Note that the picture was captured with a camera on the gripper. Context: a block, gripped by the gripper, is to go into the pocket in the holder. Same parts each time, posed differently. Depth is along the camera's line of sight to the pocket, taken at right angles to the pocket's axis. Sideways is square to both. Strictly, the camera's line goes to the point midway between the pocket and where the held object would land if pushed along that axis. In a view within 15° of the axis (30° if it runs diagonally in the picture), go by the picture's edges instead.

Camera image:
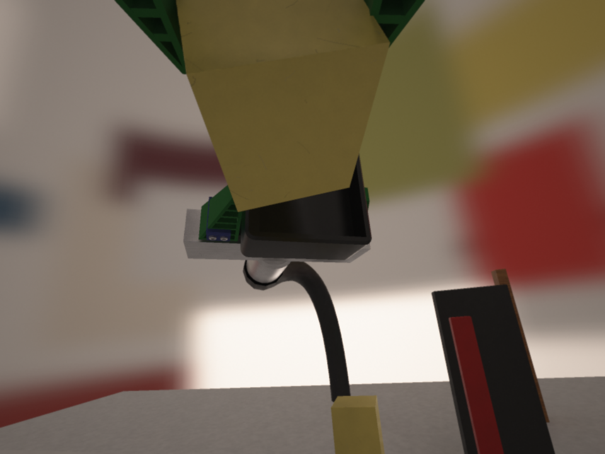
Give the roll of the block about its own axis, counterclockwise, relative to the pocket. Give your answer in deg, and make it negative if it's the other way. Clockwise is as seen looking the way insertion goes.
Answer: 12
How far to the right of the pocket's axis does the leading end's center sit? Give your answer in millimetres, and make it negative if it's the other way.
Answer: -23.2
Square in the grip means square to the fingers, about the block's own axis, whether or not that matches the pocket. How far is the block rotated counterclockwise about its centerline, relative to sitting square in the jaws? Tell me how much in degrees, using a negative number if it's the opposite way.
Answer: 16
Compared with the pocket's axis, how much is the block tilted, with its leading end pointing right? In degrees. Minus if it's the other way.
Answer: 14
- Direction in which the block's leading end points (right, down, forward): [-0.01, 0.44, 0.90]

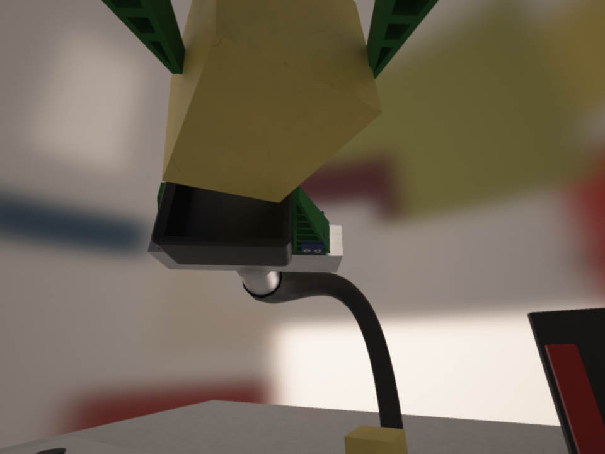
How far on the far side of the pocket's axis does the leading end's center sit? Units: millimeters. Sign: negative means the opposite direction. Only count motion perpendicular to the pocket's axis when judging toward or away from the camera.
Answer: 6.4
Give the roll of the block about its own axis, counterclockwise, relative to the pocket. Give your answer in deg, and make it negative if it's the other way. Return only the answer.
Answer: 8
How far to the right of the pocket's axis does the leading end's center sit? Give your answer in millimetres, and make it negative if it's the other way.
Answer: 5.5
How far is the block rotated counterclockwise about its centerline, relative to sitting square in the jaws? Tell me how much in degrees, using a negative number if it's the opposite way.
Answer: 8
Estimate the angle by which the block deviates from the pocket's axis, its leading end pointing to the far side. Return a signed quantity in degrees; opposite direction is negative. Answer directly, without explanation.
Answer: 13
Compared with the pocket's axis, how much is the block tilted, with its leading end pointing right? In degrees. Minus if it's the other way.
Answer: -29
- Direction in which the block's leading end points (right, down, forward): [-0.54, 0.35, 0.77]

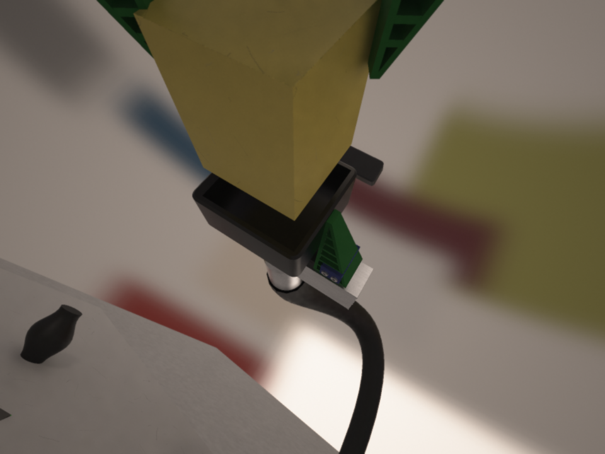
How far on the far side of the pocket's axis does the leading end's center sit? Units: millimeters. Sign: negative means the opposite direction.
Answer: 1.8
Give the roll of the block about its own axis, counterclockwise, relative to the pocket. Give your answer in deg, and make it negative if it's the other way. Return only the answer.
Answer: 0
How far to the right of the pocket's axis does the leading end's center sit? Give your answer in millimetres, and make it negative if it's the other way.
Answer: 1.8
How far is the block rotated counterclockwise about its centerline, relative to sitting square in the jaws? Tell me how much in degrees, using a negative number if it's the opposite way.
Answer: -32
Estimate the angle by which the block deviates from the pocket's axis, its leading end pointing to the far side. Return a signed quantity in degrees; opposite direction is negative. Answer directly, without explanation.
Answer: 0
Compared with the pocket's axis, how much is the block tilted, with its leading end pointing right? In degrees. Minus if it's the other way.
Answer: 0
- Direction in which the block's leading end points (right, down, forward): [-0.02, 0.44, 0.90]

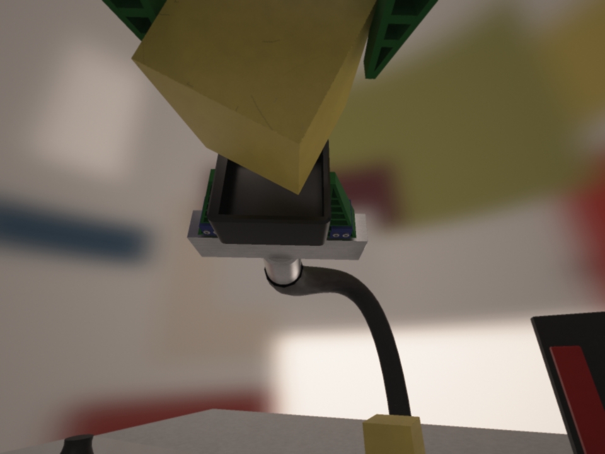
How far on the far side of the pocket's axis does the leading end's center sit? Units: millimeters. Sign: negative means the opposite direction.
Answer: 3.5
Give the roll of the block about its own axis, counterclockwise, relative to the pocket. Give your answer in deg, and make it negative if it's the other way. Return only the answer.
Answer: -26
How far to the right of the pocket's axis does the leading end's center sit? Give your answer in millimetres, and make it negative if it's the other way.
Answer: 3.9
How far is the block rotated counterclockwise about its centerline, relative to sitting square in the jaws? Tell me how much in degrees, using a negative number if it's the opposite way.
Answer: -26
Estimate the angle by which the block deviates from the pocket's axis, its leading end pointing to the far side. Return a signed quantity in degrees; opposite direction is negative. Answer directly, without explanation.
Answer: 22
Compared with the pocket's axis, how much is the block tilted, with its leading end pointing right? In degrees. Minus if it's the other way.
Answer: 2
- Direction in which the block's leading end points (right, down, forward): [-0.02, 0.09, 1.00]

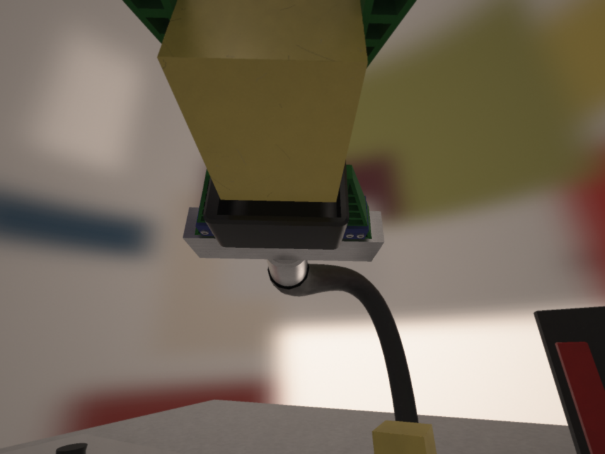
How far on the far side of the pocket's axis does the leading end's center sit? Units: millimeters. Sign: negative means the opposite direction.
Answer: 0.0
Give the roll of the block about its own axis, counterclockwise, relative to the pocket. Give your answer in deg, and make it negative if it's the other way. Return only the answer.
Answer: 0
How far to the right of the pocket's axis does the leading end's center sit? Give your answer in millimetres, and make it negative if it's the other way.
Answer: 0.0
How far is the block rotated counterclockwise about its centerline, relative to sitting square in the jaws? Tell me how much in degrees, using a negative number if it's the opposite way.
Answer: 0
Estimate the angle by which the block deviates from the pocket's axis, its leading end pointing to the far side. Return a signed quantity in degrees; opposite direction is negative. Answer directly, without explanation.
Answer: 0
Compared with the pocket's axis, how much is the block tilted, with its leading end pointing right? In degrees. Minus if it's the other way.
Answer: 0
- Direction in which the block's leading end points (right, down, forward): [-0.01, 0.44, 0.90]
